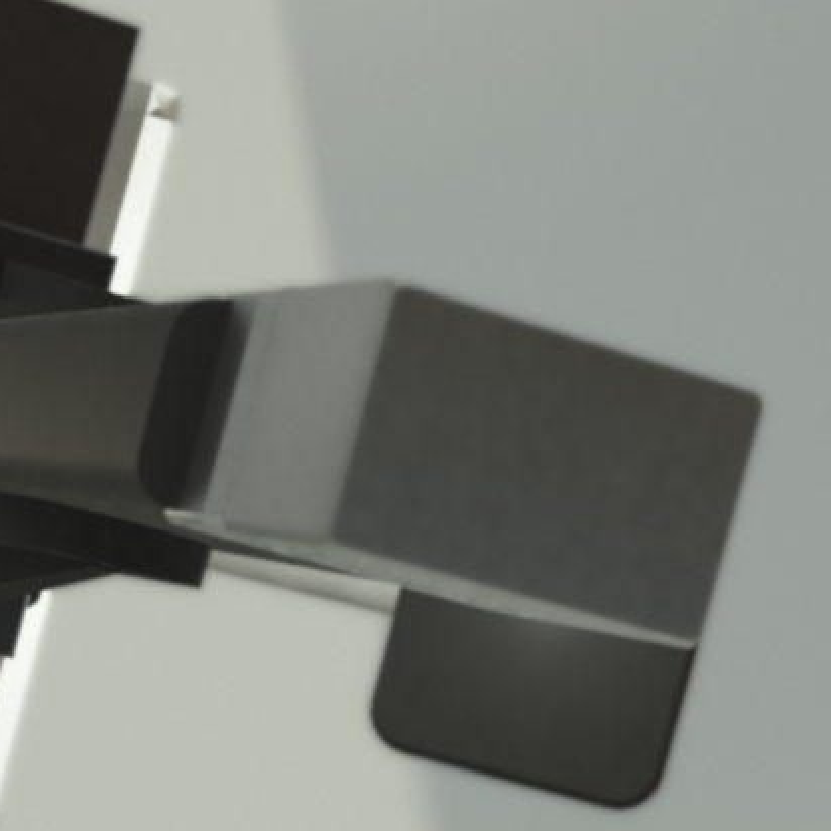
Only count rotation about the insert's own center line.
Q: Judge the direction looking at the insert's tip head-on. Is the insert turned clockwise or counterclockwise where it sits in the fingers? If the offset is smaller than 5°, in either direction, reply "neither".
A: neither

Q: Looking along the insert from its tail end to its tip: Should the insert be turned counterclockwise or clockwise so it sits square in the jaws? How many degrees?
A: 0.0°
